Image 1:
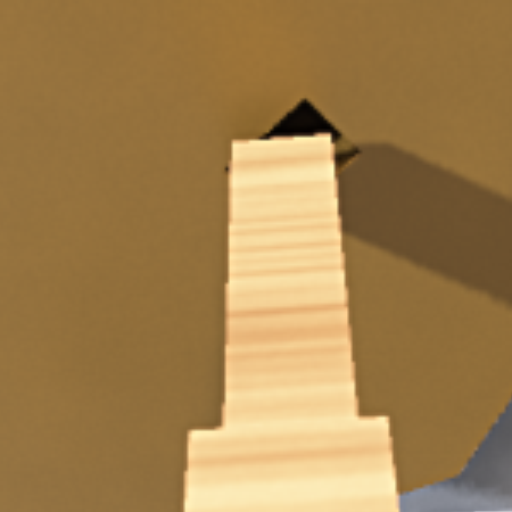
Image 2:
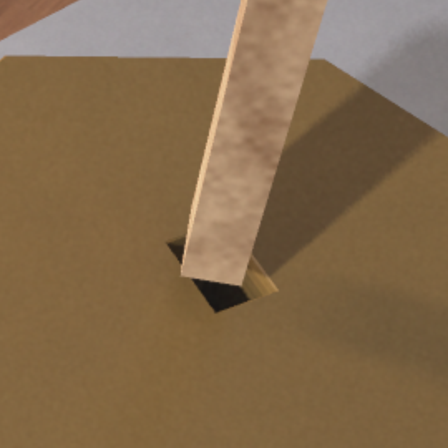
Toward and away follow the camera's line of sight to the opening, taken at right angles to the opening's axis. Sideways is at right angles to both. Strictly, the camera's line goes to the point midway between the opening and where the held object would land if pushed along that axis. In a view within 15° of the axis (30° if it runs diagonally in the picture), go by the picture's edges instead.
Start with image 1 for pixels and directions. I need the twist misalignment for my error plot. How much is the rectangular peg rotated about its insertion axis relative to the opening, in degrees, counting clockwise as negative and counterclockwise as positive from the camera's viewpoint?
-38°

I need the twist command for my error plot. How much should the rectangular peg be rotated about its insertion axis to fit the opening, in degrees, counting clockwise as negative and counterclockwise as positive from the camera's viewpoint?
38°

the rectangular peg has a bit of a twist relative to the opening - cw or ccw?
cw

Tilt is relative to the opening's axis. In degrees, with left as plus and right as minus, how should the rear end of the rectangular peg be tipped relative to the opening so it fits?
-4°

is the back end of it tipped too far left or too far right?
left

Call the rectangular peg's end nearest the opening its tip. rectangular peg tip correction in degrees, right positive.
-4

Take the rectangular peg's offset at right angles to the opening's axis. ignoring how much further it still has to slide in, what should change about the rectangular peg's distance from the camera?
make it farther

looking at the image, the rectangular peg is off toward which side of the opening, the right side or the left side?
the left side

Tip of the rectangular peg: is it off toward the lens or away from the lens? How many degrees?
Away from the lens, 4°
